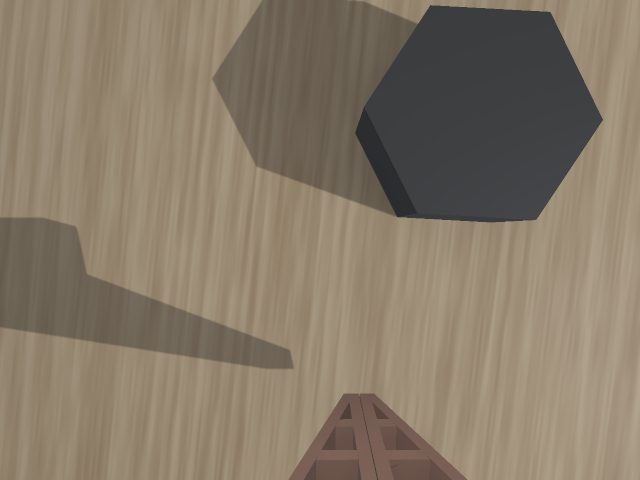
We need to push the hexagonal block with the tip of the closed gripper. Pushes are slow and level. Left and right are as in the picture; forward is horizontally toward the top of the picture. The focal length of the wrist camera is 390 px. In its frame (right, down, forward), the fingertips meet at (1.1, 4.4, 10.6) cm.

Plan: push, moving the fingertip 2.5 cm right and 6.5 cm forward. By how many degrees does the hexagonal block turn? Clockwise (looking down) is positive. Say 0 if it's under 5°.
0

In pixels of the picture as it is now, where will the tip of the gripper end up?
(452, 161)
